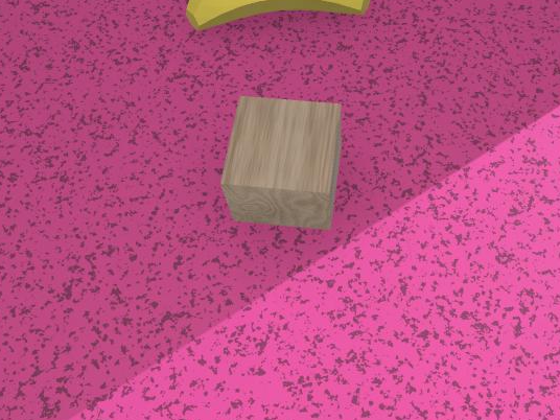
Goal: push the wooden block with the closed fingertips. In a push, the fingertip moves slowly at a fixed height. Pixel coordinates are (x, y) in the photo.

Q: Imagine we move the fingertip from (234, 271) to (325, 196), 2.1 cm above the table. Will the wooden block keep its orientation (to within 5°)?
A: No.

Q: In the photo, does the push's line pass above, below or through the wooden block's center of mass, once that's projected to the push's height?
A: Below it

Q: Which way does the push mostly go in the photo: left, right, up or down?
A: right
